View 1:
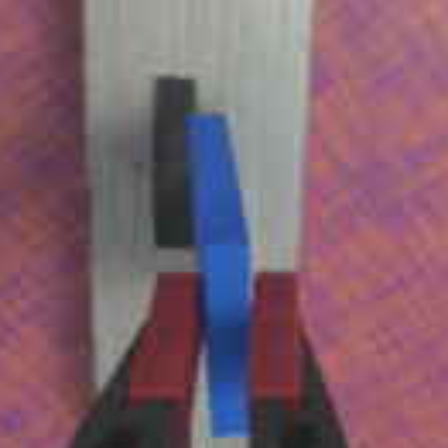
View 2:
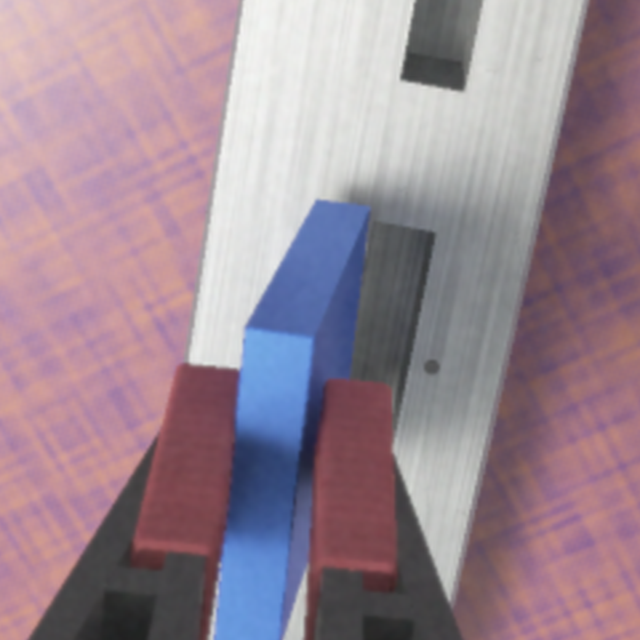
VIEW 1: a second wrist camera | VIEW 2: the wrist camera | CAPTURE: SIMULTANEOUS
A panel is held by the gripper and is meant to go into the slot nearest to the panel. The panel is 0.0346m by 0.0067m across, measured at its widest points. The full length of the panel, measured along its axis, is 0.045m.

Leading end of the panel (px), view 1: [210, 199]
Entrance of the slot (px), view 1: [174, 166]
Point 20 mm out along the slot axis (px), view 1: [169, 217]
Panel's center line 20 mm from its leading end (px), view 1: [218, 255]
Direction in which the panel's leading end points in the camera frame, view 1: [-0.12, -0.45, 0.89]
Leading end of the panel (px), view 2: [328, 334]
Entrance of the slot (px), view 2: [379, 357]
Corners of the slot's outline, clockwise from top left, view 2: [373, 220], [436, 232], [385, 486], [325, 475]
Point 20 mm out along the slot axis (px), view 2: [373, 422]
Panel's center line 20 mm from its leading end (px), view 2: [302, 396]
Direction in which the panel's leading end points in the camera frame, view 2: [0.13, -0.28, 0.95]
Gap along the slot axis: 5.5 mm
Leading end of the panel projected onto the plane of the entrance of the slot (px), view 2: [330, 318]
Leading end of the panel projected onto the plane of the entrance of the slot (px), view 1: [211, 186]
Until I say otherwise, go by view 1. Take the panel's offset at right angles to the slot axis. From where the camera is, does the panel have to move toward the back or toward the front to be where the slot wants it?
front
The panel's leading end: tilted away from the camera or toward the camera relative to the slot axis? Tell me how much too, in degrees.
0.1° toward
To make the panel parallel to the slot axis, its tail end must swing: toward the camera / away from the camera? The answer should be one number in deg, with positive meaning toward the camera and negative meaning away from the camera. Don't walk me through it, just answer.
0.1
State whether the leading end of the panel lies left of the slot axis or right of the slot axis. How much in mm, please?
7.2 mm right
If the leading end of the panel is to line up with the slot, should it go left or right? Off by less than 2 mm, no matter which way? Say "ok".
Left
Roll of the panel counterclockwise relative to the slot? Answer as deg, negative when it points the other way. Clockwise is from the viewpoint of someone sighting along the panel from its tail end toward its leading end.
3.5
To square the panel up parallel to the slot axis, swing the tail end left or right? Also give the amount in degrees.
4.4° left
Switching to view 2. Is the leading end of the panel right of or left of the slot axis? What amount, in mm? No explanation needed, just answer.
6.8 mm left
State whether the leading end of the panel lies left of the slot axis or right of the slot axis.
Left
